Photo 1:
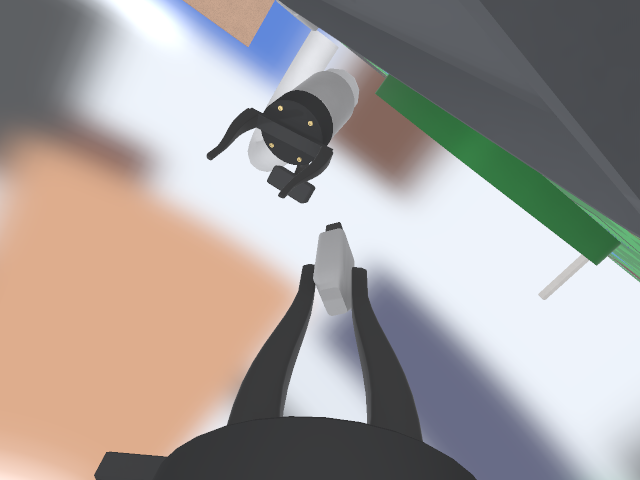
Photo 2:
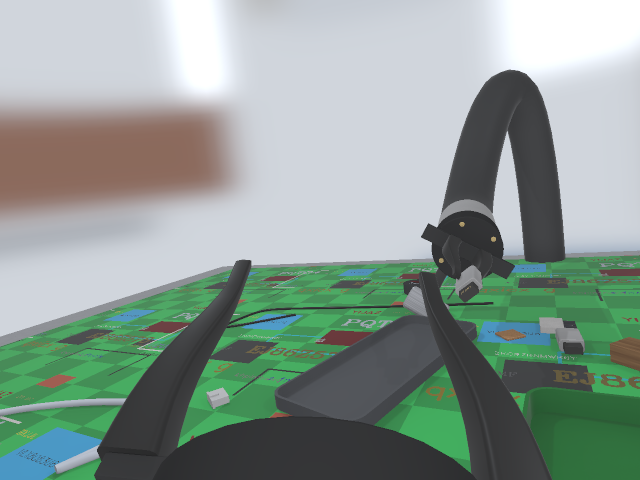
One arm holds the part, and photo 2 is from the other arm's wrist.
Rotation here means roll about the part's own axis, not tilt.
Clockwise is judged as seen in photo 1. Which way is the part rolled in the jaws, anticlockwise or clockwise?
Anticlockwise

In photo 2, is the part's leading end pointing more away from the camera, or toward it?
Toward

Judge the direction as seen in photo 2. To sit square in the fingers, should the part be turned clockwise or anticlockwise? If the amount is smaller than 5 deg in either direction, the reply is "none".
Anticlockwise
